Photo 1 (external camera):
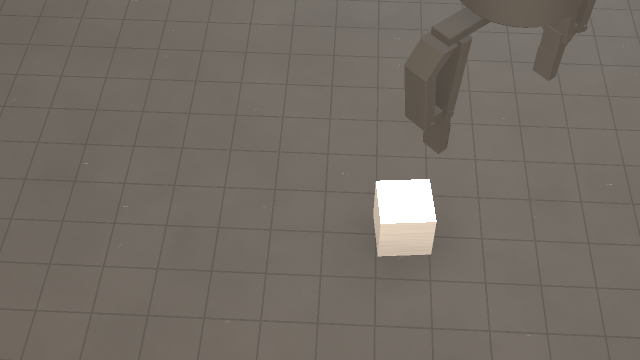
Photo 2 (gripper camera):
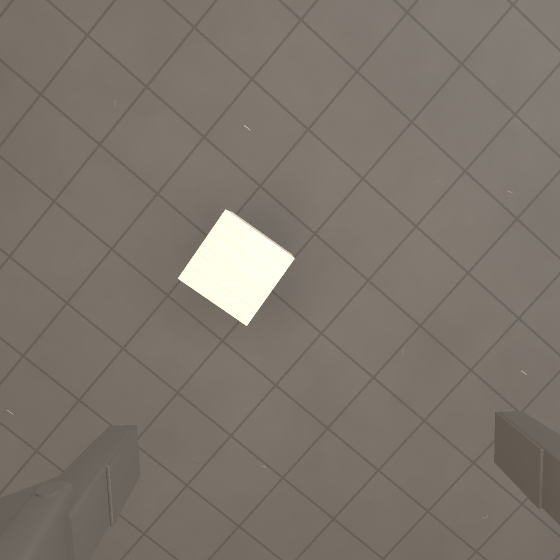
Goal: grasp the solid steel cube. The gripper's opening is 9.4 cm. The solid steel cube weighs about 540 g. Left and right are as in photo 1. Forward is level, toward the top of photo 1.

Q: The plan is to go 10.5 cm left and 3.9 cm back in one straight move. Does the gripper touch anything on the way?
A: No
